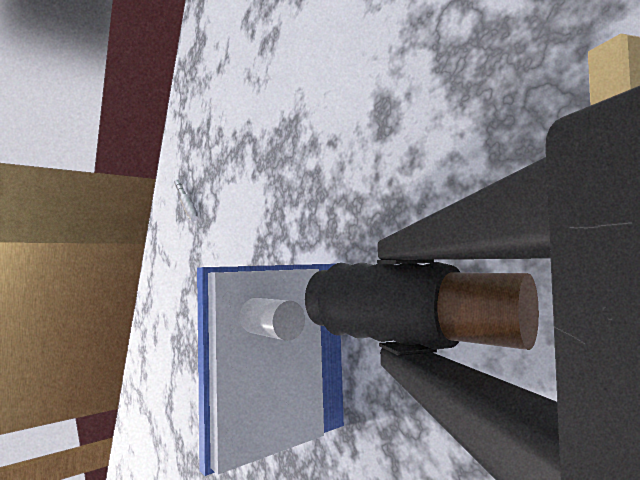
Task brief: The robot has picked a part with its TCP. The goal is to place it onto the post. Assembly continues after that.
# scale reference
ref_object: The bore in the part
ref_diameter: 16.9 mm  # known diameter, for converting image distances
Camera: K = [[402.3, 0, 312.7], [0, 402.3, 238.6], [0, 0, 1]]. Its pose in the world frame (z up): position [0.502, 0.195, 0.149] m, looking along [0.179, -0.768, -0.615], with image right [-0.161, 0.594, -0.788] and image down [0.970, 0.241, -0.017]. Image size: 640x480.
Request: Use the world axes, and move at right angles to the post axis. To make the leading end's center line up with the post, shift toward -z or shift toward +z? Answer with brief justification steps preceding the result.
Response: Move toward the bottom of the picture ≈ 10.2 mm, along [0.94, 0.31, 0.17]
Move further from the camera ≈ -5.7 mm, along [0.16, 0.05, -0.99]
z: 10.2 × 0.17 + -5.7 × -0.99 = 7.4 mm
=> +z

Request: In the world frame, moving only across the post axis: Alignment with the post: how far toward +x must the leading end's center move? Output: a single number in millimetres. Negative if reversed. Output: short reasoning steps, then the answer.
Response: Move toward the bottom of the picture ≈ 10.2 mm, along [0.94, 0.31, 0.17]
Move further from the camera ≈ -5.7 mm, along [0.16, 0.05, -0.99]
x: 10.2 × 0.94 + -5.7 × 0.16 = 8.7 mm
=> 8.7

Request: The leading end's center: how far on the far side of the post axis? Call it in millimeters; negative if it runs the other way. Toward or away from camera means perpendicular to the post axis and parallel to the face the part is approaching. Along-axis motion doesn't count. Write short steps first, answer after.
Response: Leading end at [322, 297], post at [289, 320]
Gap along the axis ≈ 12.5 mm
Pushed straight on, it lands at [303, 296]
Its miss has a component of 11.6 px further from the camera
Scale that way ≈ 2.01 px/mm
Offset = 11.6 / 2.01 = 5.8 mm
=> 5.8

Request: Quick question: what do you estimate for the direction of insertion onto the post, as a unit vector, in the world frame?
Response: [0.31, -0.95, 0.00]

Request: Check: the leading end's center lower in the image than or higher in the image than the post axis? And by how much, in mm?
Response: higher, 10.2 mm

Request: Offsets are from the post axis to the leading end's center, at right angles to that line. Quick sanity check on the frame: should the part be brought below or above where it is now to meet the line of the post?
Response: Below

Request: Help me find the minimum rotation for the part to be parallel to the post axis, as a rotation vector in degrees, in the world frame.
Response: [10, 3, 1]

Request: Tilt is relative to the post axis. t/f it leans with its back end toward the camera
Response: false

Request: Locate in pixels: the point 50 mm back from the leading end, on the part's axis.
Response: [448, 305]

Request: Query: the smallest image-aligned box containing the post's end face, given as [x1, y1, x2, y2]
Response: [272, 300, 305, 340]

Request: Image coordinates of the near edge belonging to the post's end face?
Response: [272, 319]

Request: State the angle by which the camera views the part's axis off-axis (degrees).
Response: 50°

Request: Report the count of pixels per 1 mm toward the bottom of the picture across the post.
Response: 2.6

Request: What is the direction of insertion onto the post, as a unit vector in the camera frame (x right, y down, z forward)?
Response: [-0.61, 0.07, 0.79]

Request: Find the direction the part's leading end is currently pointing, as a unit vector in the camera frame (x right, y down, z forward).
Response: [-0.75, 0.05, 0.66]

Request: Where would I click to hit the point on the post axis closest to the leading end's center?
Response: [308, 323]

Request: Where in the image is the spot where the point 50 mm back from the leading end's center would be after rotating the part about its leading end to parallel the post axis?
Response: [433, 304]

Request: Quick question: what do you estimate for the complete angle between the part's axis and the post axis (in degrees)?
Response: 10°

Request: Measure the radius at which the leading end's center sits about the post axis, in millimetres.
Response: 11.7 mm
